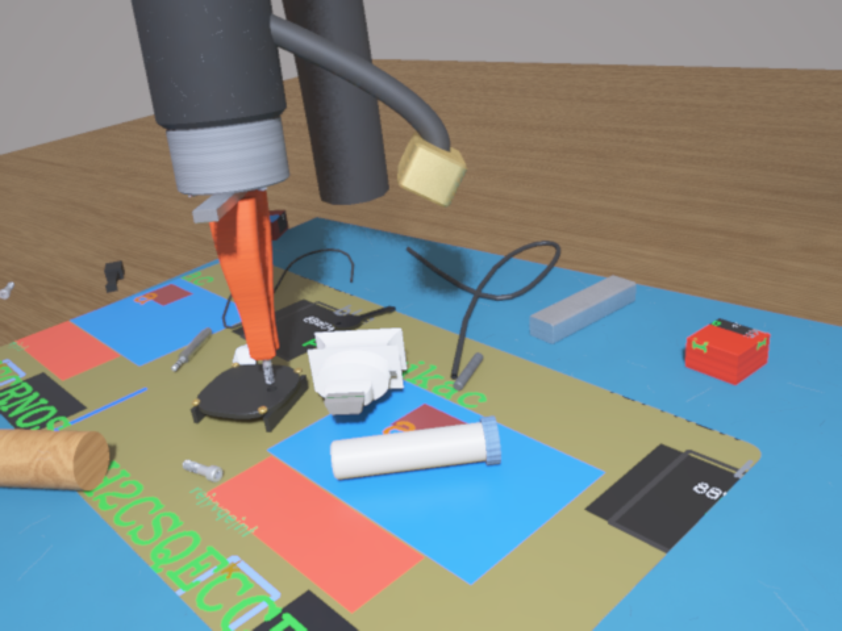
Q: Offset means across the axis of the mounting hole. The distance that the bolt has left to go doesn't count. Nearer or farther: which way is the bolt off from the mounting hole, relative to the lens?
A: Farther
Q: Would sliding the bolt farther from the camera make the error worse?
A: Yes
